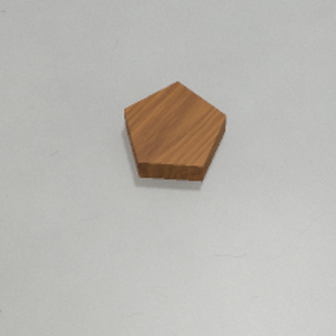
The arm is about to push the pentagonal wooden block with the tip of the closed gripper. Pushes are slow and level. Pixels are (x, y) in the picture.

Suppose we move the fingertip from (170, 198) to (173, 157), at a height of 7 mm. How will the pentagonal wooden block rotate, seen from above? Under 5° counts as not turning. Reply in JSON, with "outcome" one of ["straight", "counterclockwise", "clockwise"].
{"outcome": "straight"}
